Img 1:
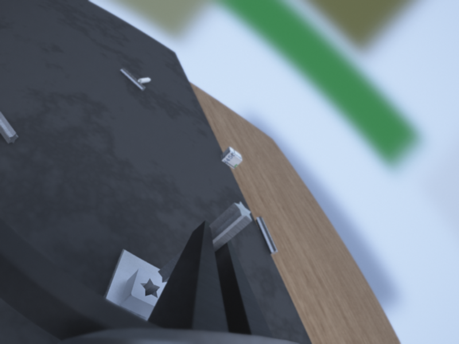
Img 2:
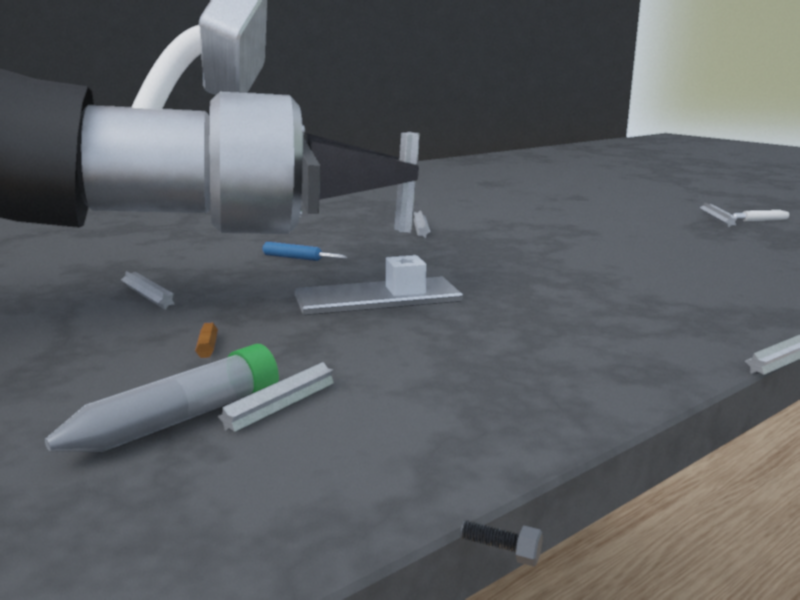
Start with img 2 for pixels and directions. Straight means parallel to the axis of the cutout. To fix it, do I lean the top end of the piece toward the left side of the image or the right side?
Left side
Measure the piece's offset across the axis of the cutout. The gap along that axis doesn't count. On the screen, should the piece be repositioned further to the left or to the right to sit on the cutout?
It should be repositioned further to the right.
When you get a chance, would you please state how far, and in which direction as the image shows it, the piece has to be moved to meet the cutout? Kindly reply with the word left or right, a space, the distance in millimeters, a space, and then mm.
right 1.3 mm
